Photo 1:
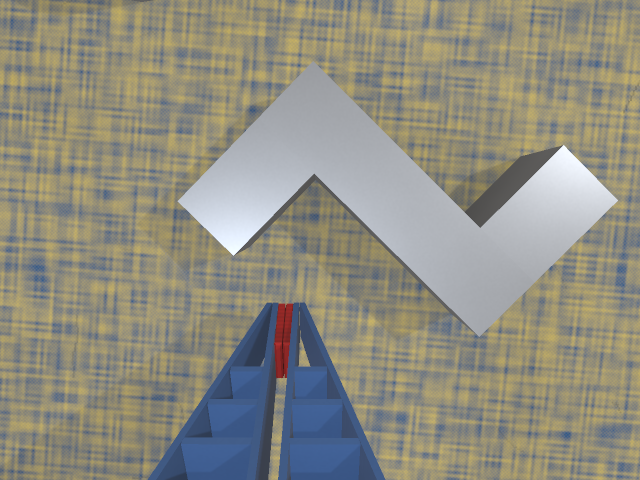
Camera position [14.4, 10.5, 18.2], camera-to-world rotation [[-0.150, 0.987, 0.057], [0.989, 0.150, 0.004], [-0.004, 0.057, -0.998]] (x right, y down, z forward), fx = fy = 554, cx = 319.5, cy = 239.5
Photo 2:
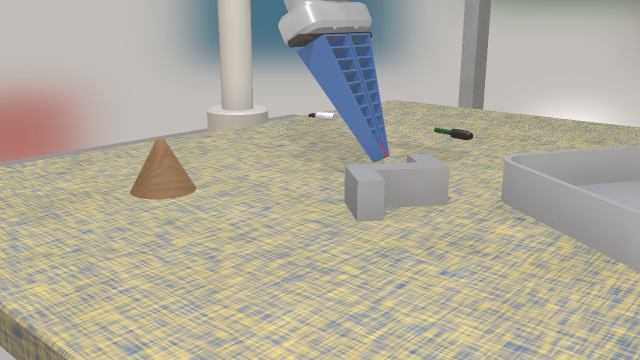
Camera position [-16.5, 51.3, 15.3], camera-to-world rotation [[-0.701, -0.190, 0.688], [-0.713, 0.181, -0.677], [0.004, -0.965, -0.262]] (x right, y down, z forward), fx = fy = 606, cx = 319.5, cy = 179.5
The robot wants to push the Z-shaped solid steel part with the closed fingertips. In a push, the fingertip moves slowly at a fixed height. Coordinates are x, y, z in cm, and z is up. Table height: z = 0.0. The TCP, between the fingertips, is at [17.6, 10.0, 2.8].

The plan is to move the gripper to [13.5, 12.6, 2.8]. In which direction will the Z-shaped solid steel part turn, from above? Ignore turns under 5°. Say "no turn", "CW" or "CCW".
no turn

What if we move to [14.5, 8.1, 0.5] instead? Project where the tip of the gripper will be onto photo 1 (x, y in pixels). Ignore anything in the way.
[245, 199]

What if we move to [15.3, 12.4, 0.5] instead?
[376, 245]
